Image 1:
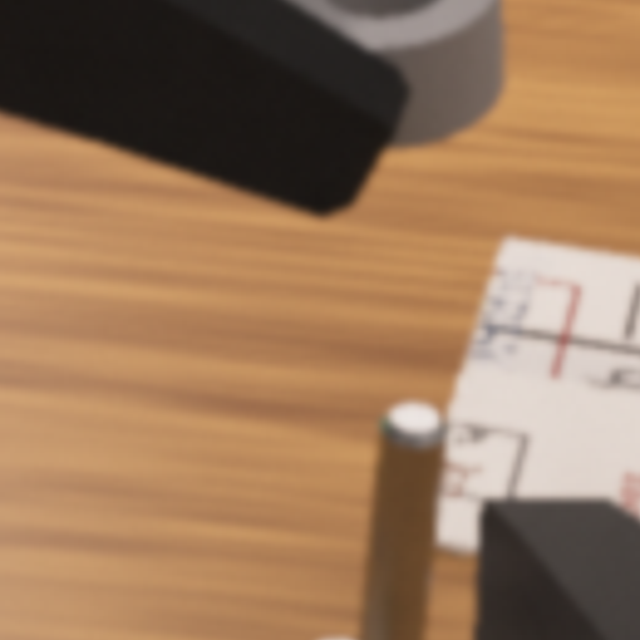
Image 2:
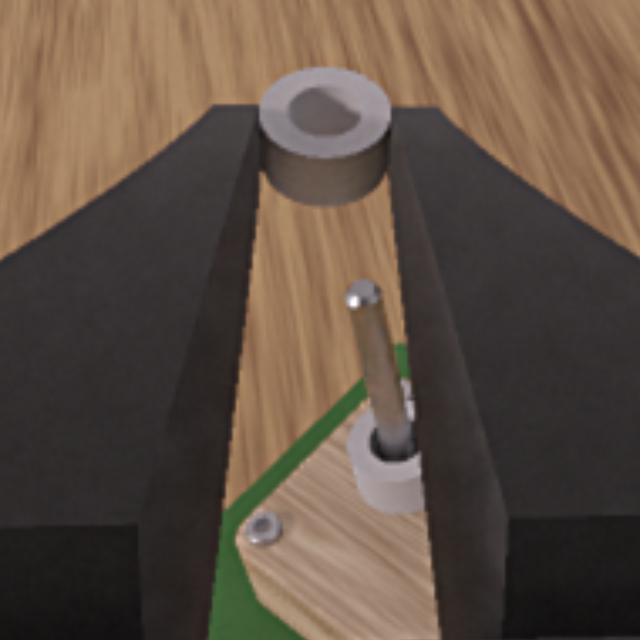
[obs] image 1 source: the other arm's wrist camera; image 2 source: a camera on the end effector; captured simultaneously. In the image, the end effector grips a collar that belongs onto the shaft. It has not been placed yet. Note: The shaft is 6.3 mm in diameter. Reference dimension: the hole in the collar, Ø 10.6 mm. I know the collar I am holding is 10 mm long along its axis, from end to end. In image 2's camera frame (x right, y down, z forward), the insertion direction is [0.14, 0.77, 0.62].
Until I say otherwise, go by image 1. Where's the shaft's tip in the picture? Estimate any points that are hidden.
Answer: (415, 417)
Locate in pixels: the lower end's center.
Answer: (393, 84)
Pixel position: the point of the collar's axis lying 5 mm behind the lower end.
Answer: (390, 34)
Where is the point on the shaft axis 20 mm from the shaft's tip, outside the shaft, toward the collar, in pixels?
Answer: (436, 220)
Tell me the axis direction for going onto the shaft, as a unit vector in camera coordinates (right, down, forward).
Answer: [-0.06, 0.81, 0.59]
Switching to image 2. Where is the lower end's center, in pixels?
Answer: (325, 161)
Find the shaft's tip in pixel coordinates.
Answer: (361, 289)
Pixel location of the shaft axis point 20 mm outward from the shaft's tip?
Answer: (341, 199)
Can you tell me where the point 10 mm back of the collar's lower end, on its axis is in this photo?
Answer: (325, 112)
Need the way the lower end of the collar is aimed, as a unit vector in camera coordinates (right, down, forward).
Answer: [-0.05, 0.71, 0.70]
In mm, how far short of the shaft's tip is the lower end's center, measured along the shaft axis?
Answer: 32 mm
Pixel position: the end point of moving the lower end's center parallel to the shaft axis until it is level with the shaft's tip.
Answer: (360, 310)
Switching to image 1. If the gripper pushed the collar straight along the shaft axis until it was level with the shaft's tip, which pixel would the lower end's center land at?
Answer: (363, 405)
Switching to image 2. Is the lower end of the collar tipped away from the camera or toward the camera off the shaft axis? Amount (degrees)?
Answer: 7.9° away
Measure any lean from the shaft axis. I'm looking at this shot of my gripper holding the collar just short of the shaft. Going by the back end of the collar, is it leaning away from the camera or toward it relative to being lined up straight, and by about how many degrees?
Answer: Toward the camera, 7.9°
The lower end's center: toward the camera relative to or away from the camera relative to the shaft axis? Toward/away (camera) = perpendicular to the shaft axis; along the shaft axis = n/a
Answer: toward
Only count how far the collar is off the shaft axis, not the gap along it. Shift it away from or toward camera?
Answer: Away
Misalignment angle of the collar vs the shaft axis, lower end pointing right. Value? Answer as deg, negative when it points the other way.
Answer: -9.3
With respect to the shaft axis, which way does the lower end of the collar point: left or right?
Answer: left
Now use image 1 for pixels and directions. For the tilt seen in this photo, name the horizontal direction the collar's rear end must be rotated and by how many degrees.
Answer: Right, 7.8°
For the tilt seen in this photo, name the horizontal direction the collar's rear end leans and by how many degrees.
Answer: Left, 7.8°
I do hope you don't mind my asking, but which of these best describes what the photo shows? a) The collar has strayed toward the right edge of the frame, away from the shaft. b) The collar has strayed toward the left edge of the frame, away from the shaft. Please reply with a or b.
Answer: b
